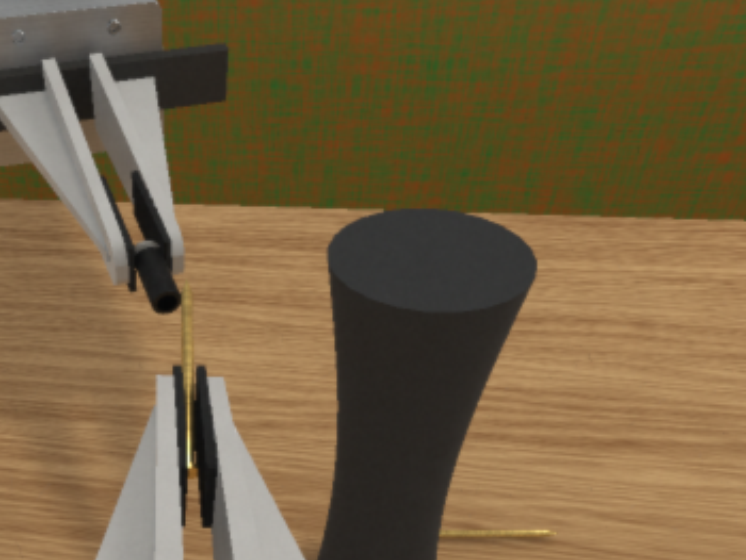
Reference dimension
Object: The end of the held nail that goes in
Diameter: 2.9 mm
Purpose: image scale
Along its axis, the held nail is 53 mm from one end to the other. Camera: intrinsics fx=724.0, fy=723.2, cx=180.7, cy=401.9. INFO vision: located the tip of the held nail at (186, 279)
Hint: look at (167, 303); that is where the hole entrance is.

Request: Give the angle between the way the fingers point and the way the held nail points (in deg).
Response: 29

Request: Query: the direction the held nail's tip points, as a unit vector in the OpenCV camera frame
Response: [0.00, -0.88, 0.48]

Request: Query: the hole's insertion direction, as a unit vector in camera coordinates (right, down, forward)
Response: [-0.28, -0.71, 0.65]

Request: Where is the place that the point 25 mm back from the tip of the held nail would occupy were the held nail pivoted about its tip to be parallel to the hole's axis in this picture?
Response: (218, 345)

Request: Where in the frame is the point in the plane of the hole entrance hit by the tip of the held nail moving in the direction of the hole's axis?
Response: (186, 279)

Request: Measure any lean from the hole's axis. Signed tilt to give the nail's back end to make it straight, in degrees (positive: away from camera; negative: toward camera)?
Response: -8°

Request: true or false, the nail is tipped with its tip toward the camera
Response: true

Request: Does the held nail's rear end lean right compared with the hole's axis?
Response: no

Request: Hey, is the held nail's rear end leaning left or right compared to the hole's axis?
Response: left

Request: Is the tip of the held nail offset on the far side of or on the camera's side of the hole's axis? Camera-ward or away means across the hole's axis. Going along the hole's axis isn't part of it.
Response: camera's side

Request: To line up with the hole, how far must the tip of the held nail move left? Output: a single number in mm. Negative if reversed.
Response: +7

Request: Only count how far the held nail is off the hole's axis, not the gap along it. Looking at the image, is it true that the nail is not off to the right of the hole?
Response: No
